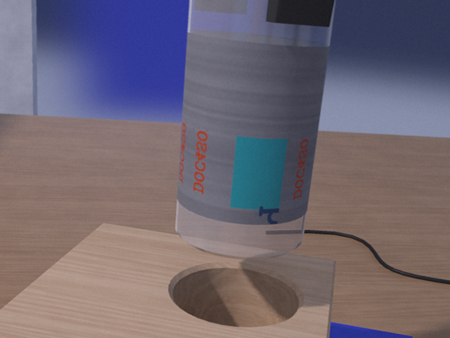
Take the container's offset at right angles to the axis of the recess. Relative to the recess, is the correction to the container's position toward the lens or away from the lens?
Toward the lens
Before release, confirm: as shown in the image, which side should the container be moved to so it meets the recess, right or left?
Right
